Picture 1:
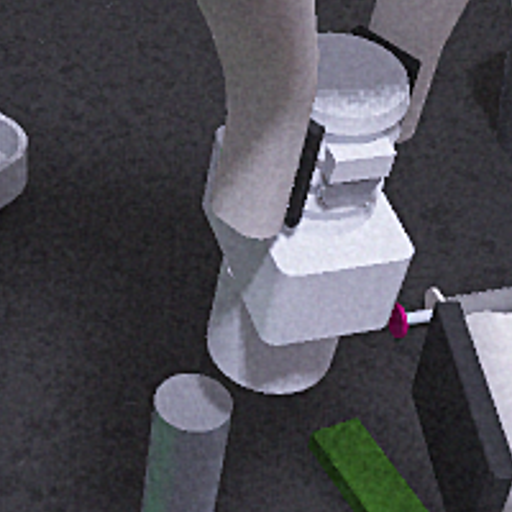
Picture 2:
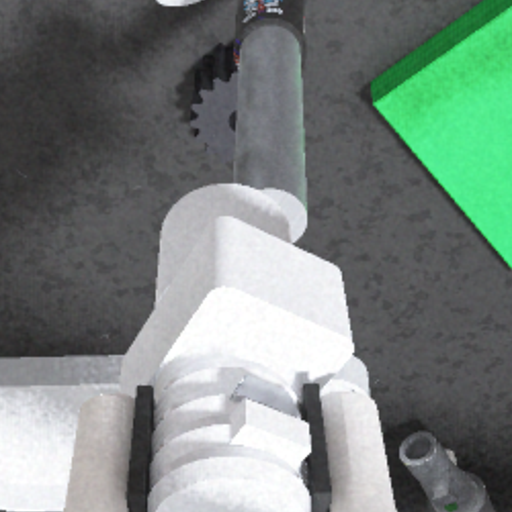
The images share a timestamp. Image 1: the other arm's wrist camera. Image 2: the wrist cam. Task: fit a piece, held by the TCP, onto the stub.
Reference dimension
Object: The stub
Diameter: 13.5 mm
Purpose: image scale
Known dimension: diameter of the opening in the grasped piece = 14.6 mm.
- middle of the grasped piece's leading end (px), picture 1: (269, 344)
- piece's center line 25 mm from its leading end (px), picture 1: (297, 240)
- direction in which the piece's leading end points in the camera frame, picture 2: [-0.01, -0.69, 0.72]
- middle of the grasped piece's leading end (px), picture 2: (226, 239)
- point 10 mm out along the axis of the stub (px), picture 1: (199, 362)
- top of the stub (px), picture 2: (269, 220)
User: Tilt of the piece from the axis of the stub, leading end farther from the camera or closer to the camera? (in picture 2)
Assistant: farther
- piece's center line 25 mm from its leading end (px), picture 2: (227, 342)
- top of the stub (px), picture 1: (193, 402)
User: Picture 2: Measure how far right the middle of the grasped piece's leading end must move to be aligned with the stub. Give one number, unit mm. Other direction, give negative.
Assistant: +7.1
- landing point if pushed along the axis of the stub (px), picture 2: (229, 180)
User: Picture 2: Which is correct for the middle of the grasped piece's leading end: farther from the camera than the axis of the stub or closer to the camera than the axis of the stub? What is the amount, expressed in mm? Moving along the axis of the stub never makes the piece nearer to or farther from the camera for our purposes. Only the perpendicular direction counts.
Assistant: 8.2 mm closer
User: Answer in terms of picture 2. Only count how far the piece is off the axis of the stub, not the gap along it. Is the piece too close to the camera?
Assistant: Yes.
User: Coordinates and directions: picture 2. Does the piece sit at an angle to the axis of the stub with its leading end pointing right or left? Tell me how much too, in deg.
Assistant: 2 deg left
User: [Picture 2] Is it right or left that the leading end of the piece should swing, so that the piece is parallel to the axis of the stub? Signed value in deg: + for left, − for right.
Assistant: -2
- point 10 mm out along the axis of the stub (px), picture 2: (268, 256)
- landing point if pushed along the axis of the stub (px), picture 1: (256, 408)
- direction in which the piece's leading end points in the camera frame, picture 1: [-0.04, 0.65, 0.76]
